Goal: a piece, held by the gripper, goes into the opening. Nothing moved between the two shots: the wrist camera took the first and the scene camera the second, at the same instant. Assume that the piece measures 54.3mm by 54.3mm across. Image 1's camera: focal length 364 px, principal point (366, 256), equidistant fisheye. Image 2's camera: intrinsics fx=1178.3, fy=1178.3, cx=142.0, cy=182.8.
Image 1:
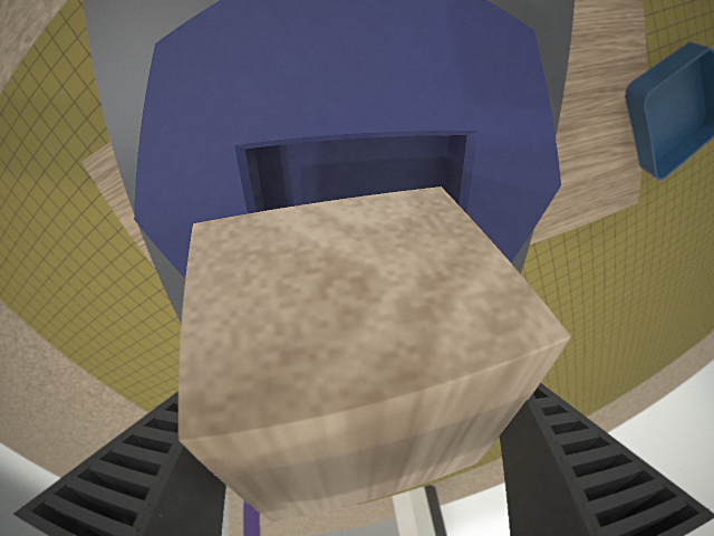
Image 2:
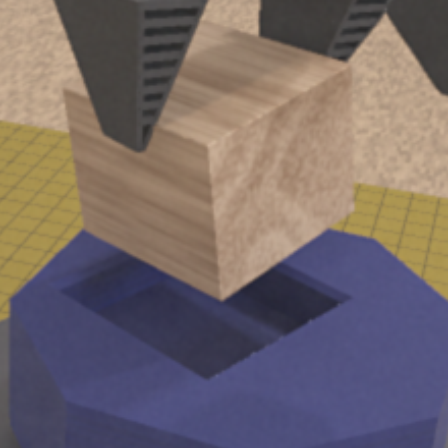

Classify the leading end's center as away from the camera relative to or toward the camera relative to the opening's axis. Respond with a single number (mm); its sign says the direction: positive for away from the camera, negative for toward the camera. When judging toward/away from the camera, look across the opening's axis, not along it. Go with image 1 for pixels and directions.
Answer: 4
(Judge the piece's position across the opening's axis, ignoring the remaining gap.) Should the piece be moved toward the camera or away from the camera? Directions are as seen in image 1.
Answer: toward the camera
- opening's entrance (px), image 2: (200, 290)
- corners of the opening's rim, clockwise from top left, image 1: (243, 151), (469, 137), (446, 299), (278, 317)
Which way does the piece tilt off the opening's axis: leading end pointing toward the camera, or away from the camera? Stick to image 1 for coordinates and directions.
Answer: toward
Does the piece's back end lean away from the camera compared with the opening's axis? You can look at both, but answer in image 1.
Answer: yes
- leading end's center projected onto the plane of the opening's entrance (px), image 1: (325, 255)
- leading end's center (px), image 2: (217, 221)
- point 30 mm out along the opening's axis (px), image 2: (208, 195)
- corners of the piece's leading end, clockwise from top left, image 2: (84, 230), (214, 155), (353, 211), (221, 301)
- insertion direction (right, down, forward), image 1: [-0.14, -0.60, 0.79]
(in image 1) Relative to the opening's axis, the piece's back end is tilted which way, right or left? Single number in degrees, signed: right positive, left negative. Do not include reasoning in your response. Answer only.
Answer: 9
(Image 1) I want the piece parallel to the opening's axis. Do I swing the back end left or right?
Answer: left
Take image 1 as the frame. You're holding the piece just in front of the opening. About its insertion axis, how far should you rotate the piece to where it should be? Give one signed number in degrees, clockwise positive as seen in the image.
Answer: -2°
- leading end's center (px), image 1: (328, 294)
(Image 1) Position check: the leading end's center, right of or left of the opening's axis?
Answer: left
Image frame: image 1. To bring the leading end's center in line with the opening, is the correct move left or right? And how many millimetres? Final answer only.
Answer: right, 11 mm
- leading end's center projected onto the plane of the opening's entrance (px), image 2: (213, 271)
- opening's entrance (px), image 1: (362, 237)
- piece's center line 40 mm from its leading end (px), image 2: (207, 95)
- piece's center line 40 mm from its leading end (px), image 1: (378, 438)
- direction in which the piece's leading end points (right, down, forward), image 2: [0.10, 0.86, 0.50]
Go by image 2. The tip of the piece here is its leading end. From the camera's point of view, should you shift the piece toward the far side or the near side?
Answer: The near side
